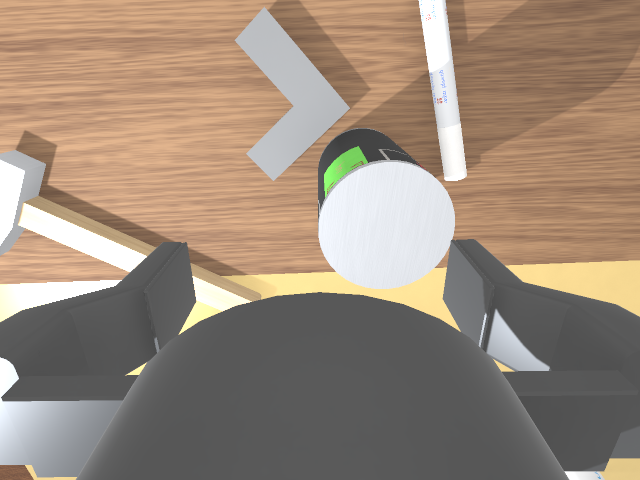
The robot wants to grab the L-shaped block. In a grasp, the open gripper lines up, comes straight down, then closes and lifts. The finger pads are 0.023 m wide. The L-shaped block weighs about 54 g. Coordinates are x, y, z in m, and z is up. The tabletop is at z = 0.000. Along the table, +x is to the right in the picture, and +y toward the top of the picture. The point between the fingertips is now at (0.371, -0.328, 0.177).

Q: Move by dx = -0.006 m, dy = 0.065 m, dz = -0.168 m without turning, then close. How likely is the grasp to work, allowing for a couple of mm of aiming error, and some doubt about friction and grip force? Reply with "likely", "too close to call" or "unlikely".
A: too close to call
